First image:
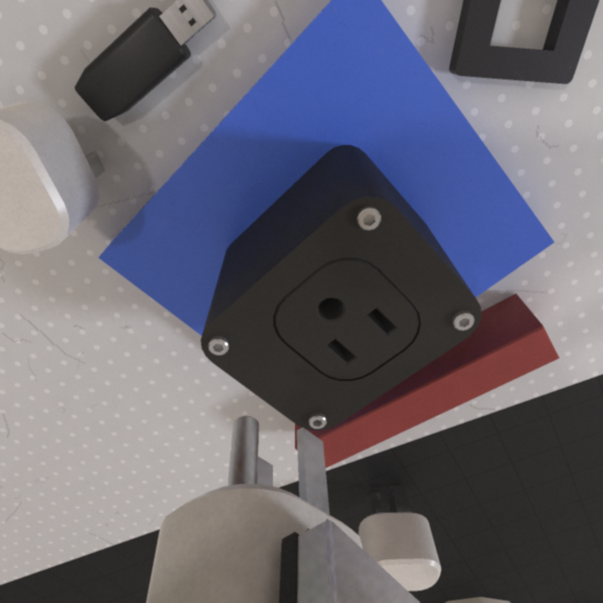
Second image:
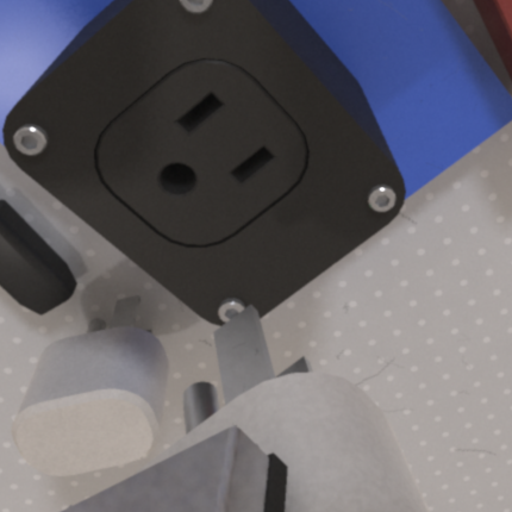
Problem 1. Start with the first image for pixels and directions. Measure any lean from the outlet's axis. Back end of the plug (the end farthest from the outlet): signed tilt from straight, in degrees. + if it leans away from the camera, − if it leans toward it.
8.9°
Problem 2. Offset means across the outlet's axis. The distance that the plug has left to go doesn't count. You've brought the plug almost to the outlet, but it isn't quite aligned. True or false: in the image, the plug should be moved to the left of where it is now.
False
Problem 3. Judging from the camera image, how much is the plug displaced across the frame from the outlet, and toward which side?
18.3 mm toward the left
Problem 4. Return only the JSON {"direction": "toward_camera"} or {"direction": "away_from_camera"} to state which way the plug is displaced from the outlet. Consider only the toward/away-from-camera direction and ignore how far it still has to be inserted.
{"direction": "away_from_camera"}
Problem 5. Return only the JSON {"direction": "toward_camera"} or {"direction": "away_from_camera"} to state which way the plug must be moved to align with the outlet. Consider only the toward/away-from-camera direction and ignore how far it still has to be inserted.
{"direction": "toward_camera"}
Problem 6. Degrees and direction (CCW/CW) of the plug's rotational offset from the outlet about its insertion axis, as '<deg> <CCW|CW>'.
5.0 CW
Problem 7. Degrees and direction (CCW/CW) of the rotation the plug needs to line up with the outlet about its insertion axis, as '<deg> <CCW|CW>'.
5.0 CCW
